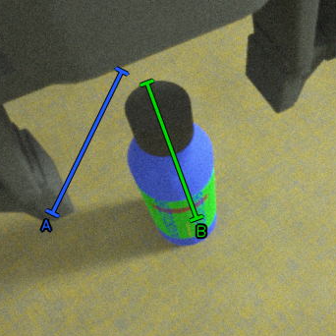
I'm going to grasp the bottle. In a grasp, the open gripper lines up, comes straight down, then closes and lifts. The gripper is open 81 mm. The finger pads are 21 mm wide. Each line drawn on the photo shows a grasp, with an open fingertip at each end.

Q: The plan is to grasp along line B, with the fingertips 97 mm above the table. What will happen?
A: It's held firmly, and lifts cleanly.
